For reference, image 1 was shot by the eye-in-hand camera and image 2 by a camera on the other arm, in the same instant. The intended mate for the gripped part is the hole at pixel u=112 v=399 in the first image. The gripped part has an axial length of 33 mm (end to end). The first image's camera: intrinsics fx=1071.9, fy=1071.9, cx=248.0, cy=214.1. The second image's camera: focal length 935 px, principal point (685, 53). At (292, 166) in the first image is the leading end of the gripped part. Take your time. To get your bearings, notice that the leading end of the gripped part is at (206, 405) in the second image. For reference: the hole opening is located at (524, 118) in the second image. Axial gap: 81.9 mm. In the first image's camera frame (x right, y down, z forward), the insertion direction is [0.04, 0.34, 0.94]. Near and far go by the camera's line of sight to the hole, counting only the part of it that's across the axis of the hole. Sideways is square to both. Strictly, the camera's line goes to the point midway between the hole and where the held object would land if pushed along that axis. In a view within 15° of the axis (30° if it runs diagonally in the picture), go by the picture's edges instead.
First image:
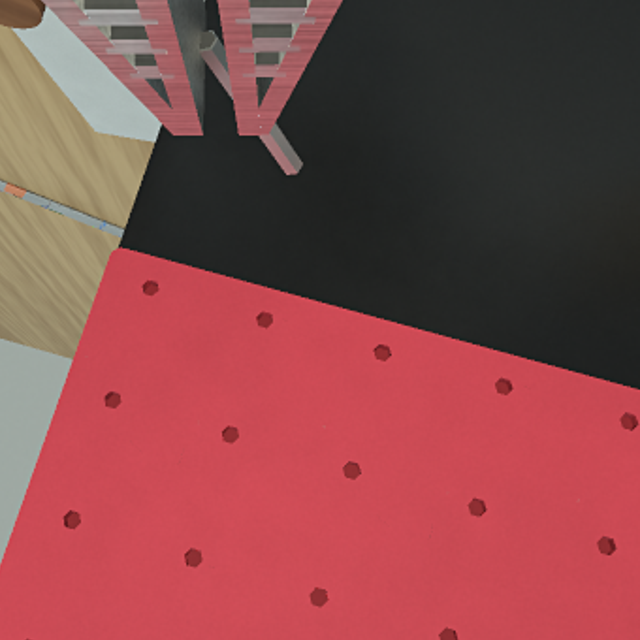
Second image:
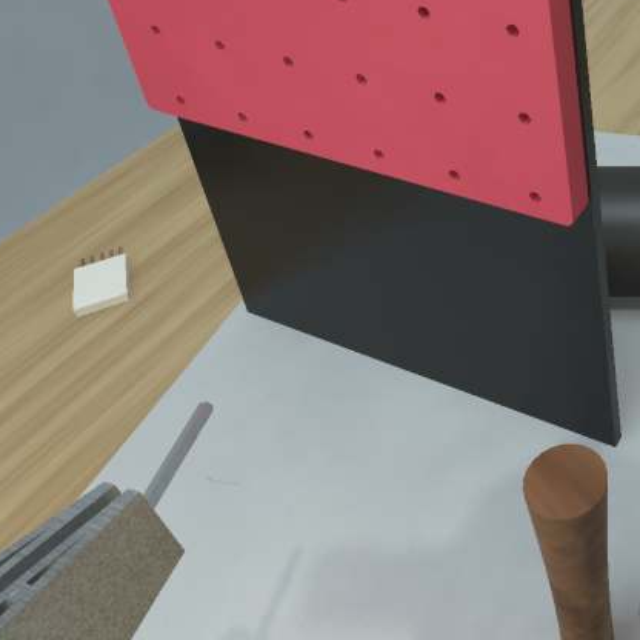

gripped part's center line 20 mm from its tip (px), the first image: (243, 95)
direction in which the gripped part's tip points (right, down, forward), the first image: [0.35, 0.41, 0.84]
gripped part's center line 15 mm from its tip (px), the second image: (168, 469)
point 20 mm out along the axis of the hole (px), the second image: (479, 163)
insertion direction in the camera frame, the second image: [0.39, -0.47, 0.79]
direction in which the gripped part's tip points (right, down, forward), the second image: [0.07, -0.52, 0.85]
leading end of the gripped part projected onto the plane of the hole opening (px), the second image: (439, 181)
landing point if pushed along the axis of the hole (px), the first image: (294, 311)

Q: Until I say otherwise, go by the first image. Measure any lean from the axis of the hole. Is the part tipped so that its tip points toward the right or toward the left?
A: Its tip points toward the right.

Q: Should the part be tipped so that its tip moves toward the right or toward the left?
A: Its tip should move toward the left.

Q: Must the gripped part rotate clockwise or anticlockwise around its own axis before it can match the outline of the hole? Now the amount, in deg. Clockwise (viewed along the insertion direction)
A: Can't tell exactly from this view: somewhere between 36.0 deg clockwise and 6.0 deg clockwise. A closer look or another angle would help.

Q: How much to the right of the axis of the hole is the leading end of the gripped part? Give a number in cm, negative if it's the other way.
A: 3.84

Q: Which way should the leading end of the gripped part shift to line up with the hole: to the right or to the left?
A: left

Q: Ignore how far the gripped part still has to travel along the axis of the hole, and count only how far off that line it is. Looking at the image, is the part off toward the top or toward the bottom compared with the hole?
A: It's off toward the top of the image.

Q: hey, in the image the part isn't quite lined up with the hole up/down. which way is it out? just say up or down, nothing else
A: up

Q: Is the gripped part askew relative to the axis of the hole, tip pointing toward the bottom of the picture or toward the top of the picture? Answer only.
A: down
